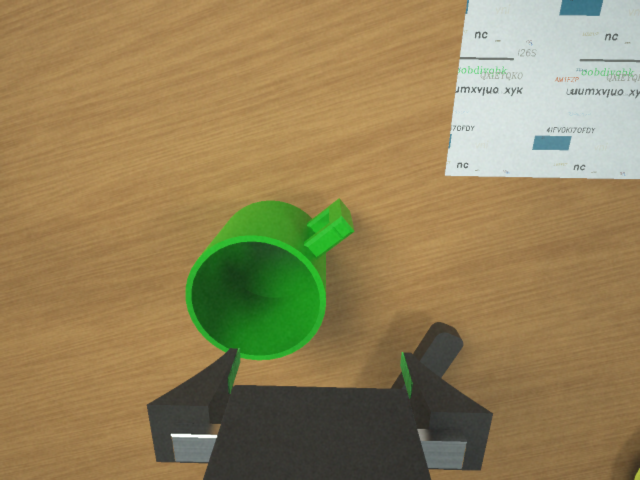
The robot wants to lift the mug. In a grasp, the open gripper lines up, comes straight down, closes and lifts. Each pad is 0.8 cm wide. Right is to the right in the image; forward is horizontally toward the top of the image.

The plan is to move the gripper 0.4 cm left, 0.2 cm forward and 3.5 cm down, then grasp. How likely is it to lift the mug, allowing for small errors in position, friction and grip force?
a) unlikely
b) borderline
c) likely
a
